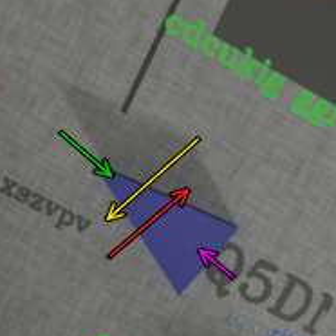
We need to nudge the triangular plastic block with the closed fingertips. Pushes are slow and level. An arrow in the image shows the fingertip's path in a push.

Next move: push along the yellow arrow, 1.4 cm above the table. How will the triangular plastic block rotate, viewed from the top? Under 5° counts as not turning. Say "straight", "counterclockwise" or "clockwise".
counterclockwise
